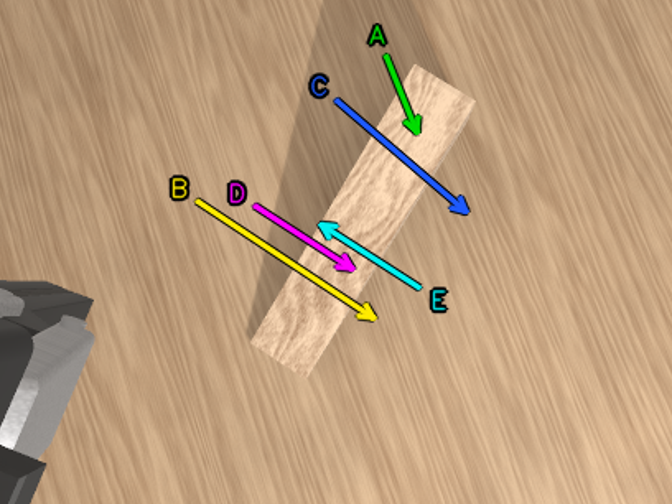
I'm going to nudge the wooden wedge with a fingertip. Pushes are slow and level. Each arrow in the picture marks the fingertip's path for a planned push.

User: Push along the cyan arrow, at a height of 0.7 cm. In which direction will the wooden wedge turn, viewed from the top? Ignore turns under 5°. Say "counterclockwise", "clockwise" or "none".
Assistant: clockwise
